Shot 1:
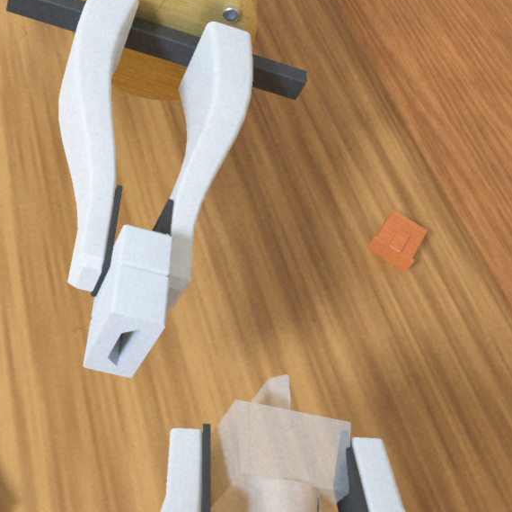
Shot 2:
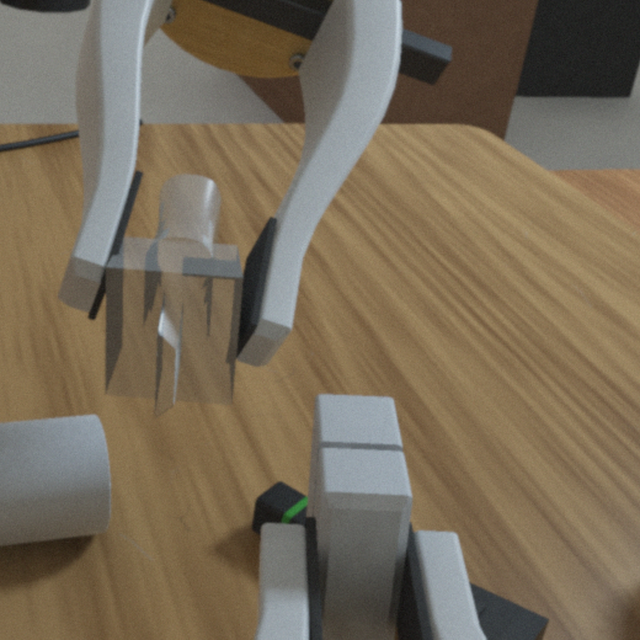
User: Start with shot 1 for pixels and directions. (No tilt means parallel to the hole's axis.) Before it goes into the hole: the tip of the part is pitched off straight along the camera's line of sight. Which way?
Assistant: Away from the lens
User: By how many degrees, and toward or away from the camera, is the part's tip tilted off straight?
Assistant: 5 degrees, away from the camera.
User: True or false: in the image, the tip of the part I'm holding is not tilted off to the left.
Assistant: False
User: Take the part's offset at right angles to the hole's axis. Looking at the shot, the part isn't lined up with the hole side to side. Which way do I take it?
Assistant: Left
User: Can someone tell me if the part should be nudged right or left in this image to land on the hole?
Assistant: It should be nudged left.
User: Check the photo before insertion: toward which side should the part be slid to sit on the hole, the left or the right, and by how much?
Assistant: The left, 30.7 mm
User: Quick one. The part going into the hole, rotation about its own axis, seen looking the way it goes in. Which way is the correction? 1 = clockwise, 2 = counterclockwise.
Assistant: 1
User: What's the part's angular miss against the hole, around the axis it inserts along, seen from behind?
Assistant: 3 degrees counterclockwise
